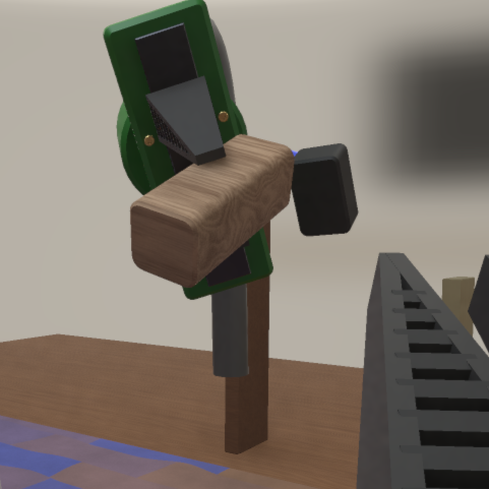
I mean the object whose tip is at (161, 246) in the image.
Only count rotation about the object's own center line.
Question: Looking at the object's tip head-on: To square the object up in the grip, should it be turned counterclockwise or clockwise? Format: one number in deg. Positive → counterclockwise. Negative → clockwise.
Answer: 20.3
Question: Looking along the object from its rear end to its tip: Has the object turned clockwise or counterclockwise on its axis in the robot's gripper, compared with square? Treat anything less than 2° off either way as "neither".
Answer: Counterclockwise
